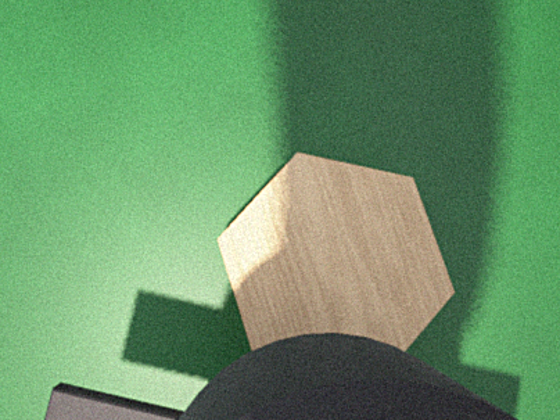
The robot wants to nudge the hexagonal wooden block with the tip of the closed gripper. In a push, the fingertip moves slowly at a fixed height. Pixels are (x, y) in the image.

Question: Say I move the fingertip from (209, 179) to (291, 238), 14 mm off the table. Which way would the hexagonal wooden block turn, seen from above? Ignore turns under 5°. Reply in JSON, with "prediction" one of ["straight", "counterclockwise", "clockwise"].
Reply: {"prediction": "straight"}
